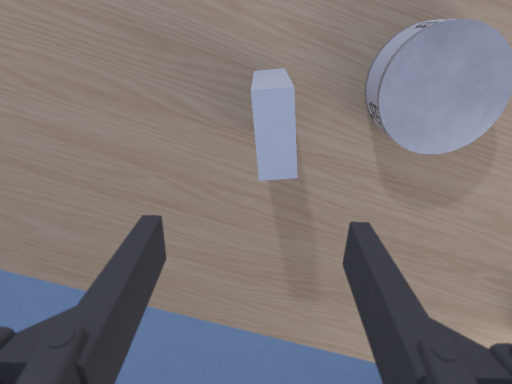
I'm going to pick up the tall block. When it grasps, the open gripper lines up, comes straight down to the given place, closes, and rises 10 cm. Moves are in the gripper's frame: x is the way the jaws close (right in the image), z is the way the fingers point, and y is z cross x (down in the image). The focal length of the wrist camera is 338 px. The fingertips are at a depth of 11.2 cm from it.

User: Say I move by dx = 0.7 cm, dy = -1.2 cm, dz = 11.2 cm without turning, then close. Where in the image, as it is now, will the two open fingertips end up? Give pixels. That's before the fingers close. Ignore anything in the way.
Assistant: (220, 118) and (319, 121)

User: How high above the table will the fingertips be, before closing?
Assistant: 5.8 cm

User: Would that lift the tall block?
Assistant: Yes

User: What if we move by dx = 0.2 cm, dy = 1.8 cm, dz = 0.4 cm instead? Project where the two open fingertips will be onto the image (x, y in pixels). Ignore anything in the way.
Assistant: (177, 273) and (342, 279)
